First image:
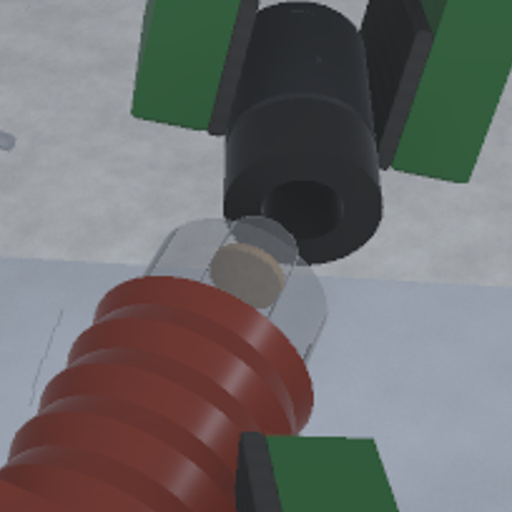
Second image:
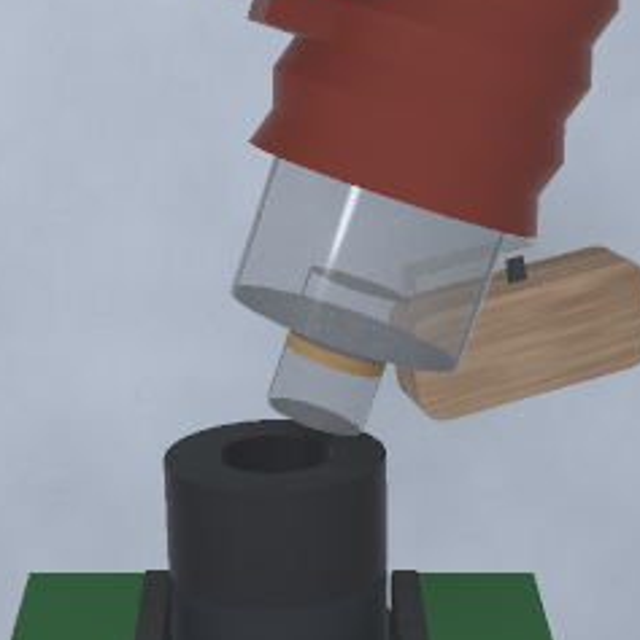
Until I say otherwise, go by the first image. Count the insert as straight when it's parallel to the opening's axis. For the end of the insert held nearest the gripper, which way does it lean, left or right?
left
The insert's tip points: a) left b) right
b
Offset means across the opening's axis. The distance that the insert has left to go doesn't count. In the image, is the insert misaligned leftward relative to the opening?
Yes
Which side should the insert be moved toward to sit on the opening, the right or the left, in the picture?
right
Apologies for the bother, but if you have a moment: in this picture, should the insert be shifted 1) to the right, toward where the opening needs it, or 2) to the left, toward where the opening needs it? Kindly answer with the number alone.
1
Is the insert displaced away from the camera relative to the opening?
Yes
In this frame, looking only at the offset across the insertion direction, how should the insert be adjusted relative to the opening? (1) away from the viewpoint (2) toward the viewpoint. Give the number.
2
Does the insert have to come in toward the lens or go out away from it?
in
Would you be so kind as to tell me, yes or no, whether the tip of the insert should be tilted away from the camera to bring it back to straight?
No
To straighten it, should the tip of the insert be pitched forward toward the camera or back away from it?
The tip should be pitched forward toward the camera.
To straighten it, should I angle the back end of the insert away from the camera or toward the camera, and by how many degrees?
Away from the camera, 3 degrees
